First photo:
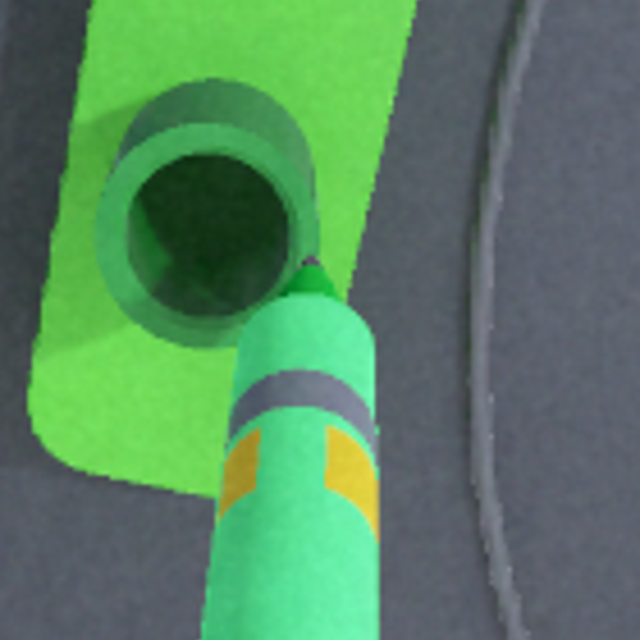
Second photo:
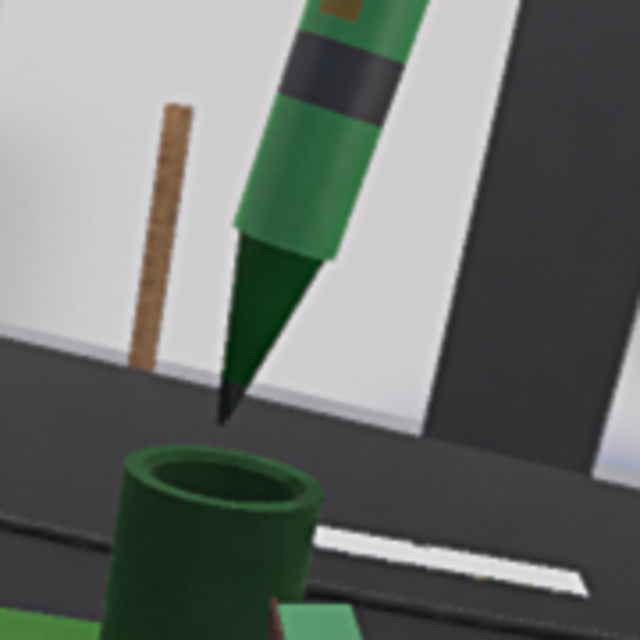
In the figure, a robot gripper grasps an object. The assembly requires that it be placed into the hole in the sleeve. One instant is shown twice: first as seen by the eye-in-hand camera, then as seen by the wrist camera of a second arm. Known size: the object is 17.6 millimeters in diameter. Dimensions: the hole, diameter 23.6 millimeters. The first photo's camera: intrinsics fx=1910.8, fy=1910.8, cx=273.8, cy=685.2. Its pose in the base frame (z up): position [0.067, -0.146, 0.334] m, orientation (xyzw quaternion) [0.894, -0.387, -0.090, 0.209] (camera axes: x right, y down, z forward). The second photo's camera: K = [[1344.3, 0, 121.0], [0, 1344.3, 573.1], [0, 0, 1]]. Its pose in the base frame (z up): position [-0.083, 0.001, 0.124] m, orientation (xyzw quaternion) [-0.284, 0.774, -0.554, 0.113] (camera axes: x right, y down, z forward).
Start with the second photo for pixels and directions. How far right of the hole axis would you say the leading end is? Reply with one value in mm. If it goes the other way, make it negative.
-2
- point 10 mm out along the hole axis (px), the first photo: [204, 256]
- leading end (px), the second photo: [220, 423]
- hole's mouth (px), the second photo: [224, 475]
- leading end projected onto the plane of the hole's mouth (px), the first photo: [311, 252]
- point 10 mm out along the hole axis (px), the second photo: [234, 415]
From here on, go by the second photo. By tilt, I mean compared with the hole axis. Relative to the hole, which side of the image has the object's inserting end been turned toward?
Left
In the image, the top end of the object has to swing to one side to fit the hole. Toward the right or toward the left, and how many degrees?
Toward the left, 9°
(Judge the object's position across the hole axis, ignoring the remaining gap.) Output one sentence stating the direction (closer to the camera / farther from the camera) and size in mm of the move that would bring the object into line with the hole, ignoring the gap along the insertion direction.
Move it 15 mm closer to the camera.
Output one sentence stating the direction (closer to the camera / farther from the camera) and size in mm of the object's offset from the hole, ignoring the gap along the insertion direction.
The object is 15 mm farther from the camera.
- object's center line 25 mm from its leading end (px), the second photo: [269, 281]
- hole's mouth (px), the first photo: [207, 239]
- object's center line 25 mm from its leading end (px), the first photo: [307, 336]
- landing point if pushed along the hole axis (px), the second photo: [215, 449]
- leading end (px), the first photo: [311, 260]
